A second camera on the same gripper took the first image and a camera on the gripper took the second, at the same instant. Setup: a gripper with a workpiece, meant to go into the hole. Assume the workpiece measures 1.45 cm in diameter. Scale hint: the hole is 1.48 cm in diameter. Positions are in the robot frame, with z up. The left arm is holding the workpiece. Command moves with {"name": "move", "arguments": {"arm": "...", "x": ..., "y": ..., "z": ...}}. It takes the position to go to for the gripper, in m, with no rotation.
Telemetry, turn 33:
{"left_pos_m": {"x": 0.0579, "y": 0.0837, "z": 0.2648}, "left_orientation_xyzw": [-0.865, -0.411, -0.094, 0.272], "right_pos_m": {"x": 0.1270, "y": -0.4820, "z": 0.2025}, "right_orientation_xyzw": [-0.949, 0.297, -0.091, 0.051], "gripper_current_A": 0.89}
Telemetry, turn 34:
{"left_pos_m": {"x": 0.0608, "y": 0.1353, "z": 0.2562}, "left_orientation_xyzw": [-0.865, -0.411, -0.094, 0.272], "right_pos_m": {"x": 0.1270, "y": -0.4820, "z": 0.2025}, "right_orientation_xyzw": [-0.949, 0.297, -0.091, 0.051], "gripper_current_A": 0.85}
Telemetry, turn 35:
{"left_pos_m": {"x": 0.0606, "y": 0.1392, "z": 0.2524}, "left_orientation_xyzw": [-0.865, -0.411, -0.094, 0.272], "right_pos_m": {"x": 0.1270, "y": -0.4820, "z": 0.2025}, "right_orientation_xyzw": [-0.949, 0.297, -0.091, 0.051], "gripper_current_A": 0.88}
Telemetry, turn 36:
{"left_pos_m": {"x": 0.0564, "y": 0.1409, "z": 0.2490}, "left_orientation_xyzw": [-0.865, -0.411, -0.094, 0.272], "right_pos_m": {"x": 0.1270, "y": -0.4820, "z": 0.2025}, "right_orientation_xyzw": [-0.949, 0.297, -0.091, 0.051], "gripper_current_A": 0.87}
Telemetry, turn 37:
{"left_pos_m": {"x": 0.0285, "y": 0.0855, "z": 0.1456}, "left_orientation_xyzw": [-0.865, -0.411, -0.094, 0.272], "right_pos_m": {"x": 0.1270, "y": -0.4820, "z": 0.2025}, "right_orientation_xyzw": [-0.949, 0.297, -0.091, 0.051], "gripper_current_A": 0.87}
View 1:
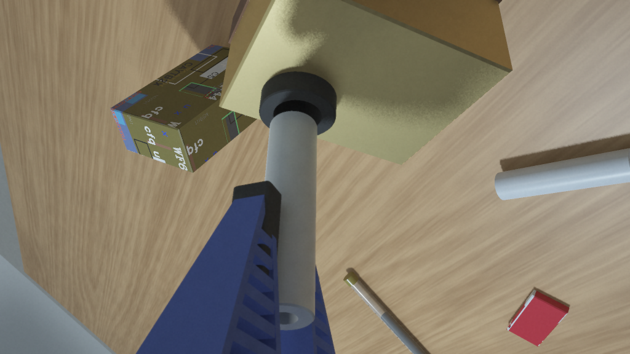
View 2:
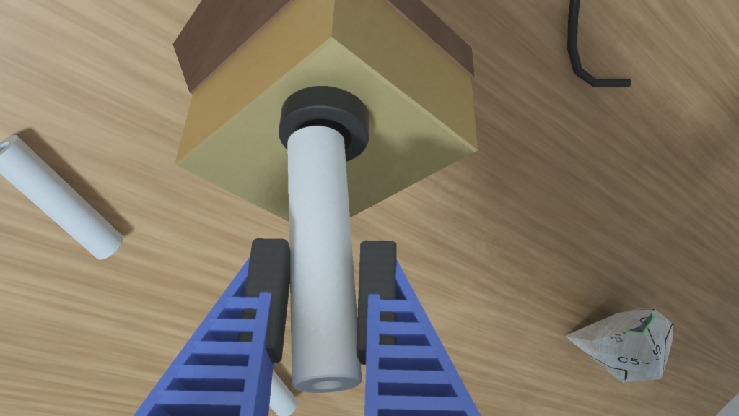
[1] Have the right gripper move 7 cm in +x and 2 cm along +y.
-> {"name": "move", "arguments": {"arm": "right", "x": 0.1970, "y": -0.4620, "z": 0.2025}}

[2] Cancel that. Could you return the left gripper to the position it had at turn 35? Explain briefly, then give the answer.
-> Now at {"x": 0.0285, "y": 0.0855, "z": 0.1456}
Move by {"x": 0.0321, "y": 0.0537, "z": 0.1068}
x: 0.0285 + 0.0321 = 0.0606
y: 0.0855 + 0.0537 = 0.1392
z: 0.1456 + 0.1068 = 0.2524
Answer: {"name": "move", "arguments": {"arm": "left", "x": 0.0606, "y": 0.1392, "z": 0.2524}}
